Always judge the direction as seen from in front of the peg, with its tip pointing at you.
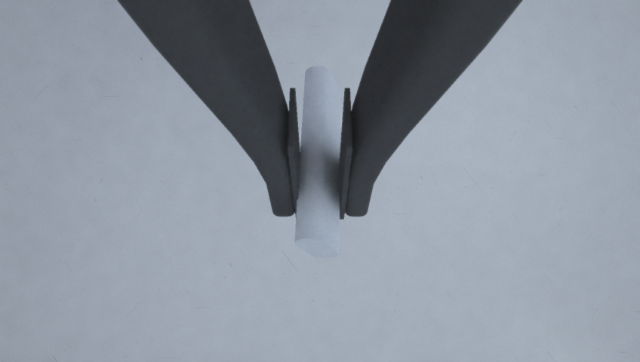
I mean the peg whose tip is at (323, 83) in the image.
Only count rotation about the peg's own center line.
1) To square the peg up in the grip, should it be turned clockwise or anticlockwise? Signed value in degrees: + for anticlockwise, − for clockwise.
24.4
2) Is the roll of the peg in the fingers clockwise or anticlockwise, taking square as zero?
clockwise
